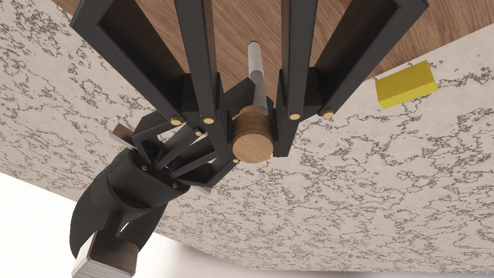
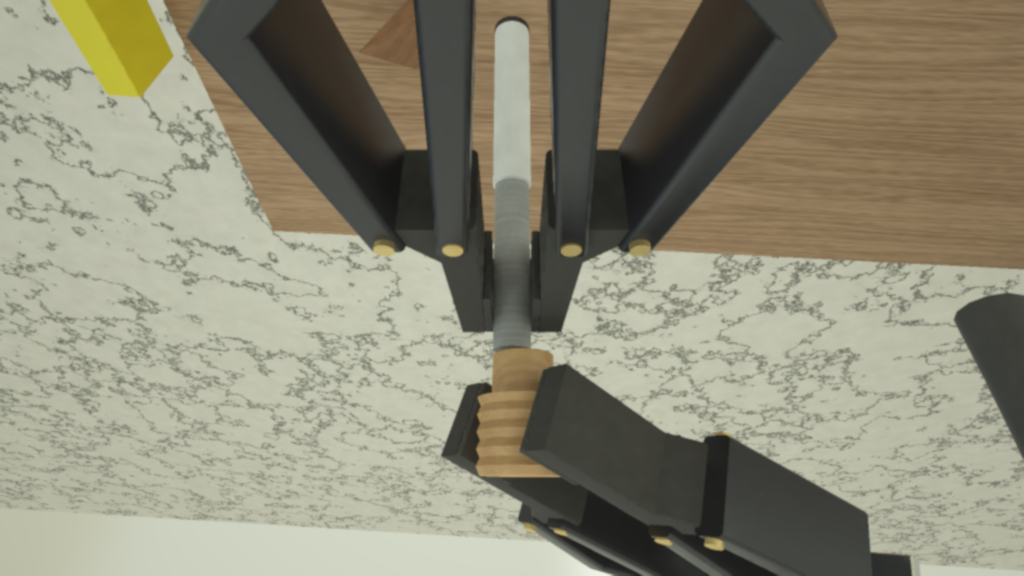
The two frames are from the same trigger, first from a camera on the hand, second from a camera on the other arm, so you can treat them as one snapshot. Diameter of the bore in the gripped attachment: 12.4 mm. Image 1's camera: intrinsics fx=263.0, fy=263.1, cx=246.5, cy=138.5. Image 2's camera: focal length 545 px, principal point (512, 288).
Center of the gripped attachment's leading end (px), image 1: (251, 116)
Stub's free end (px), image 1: (259, 112)
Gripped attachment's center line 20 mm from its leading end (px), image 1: (252, 134)
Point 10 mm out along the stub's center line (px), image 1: (260, 121)
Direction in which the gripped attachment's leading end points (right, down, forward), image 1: [-0.01, -0.65, 0.76]
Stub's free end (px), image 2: (511, 350)
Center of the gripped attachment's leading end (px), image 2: (523, 355)
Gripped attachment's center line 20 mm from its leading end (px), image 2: (522, 425)
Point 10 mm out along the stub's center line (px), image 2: (511, 383)
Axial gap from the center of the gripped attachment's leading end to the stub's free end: 3 mm
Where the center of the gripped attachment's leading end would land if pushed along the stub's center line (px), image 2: (522, 346)
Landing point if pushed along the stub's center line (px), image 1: (251, 114)
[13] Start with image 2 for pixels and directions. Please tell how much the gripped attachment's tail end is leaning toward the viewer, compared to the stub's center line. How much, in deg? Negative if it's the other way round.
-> 1
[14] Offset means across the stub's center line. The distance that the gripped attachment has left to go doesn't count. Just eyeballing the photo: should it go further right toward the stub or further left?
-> It should go further left.
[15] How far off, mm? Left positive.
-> -3 mm
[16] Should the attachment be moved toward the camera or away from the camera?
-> away from the camera
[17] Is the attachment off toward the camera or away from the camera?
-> toward the camera
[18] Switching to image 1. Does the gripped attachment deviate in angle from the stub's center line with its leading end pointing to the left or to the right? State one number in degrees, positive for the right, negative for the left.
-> 0
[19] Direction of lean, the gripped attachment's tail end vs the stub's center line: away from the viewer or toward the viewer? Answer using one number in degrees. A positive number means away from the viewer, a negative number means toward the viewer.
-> 1
